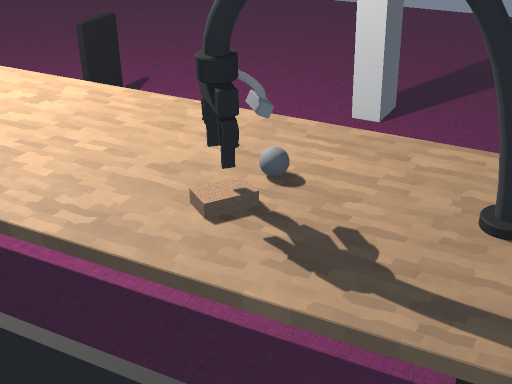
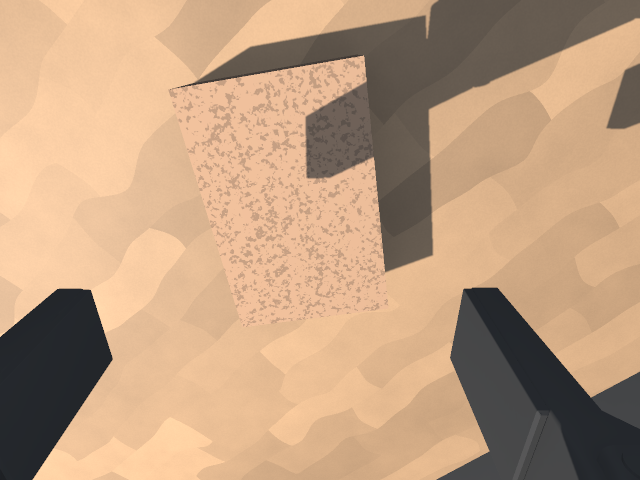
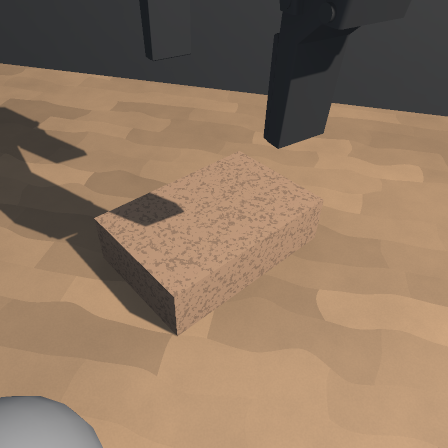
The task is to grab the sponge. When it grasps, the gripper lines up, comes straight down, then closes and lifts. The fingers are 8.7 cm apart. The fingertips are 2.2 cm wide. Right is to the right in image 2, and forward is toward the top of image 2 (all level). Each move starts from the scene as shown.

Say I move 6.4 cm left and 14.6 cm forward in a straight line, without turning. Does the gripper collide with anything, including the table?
No.

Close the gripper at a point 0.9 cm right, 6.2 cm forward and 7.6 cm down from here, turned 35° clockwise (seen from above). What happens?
It slips out as the fingers close.

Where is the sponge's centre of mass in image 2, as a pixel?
(295, 200)

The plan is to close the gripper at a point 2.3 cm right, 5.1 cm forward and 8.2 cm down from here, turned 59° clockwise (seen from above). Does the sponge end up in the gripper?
No.

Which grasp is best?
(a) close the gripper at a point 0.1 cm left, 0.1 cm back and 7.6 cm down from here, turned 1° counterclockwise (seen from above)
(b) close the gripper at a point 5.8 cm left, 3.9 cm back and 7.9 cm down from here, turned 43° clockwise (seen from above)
(a)

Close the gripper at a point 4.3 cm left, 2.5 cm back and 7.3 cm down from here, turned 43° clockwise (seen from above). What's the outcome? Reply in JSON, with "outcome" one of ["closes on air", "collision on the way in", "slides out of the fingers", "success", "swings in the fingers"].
{"outcome": "collision on the way in"}

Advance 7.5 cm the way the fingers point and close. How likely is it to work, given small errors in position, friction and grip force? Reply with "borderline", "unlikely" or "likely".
likely

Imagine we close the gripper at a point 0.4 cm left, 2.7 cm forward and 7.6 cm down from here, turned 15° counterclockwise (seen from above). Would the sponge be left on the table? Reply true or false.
false

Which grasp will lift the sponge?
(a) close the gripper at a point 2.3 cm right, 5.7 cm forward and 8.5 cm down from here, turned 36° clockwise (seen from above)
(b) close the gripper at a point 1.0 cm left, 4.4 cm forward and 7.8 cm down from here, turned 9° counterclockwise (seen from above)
(b)

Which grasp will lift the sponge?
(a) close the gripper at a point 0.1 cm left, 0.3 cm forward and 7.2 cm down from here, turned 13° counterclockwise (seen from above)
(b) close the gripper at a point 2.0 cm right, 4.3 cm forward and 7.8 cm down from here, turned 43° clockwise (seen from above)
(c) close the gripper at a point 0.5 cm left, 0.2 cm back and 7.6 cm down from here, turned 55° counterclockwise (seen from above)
(a)
